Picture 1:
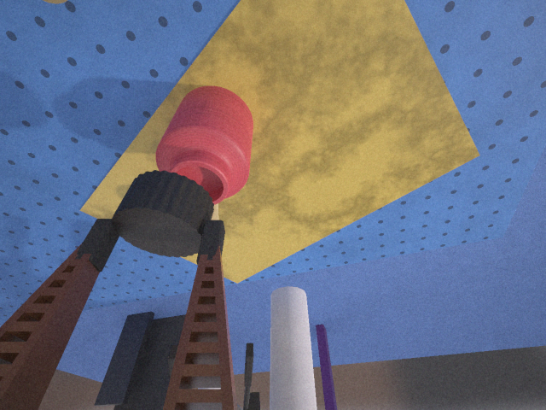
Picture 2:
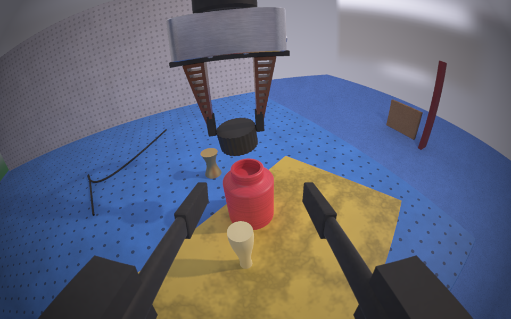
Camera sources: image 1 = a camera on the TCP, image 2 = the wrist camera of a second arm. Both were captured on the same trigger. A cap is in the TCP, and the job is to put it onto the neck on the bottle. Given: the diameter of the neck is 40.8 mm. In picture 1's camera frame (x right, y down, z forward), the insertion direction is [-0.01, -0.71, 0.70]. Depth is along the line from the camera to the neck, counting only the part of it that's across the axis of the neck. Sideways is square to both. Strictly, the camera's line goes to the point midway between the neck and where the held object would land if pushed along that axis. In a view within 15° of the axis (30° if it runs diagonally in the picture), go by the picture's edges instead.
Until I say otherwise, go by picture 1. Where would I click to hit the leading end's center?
(174, 199)

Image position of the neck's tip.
(198, 186)

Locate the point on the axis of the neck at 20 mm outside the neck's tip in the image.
(192, 207)

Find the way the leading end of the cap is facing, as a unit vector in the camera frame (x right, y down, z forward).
[0.09, -0.77, 0.63]

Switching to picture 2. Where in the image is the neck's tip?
(246, 167)

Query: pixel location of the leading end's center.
(239, 144)

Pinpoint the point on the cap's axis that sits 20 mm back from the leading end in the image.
(236, 130)

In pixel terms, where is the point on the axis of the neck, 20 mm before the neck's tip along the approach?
(245, 153)

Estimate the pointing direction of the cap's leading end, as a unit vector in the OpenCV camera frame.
[0.13, 0.76, 0.63]

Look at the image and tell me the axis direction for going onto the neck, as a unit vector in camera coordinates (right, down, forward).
[0.05, 0.83, 0.56]

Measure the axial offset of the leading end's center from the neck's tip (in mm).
26 mm

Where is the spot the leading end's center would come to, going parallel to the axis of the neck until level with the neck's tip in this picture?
(241, 162)

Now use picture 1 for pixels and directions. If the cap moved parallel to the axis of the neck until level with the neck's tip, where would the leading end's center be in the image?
(184, 171)

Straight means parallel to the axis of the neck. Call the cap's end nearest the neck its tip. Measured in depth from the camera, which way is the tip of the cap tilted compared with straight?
Toward the camera

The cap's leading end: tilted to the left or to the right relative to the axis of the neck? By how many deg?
right, 3°

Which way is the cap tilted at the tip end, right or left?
Right

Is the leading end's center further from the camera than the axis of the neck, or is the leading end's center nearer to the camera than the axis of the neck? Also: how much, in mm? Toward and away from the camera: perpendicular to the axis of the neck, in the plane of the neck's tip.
nearer, 9 mm
